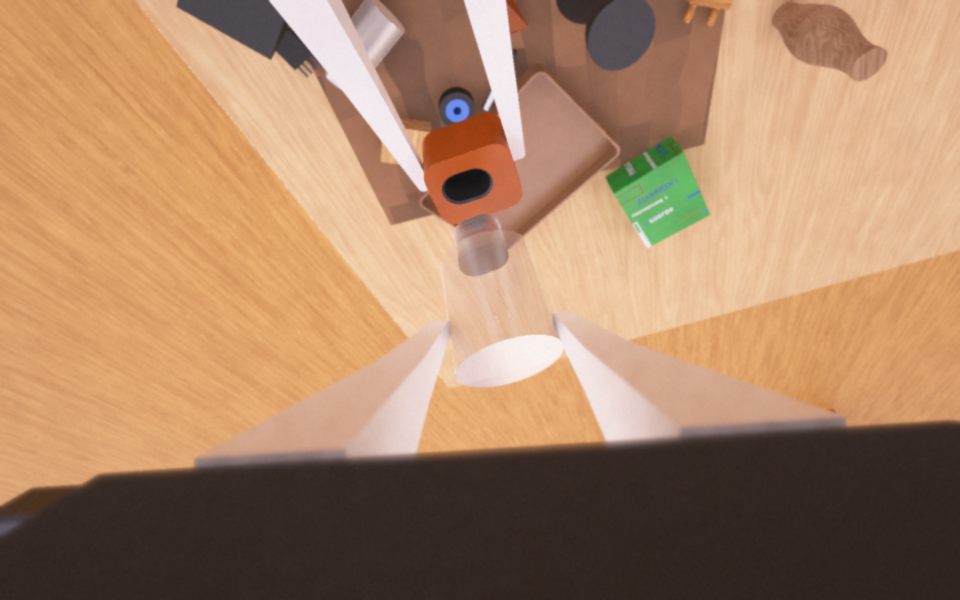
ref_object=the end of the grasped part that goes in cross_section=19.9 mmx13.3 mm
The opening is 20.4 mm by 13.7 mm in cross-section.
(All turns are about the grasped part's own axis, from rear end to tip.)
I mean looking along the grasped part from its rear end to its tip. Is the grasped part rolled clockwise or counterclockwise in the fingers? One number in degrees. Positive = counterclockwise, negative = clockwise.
14
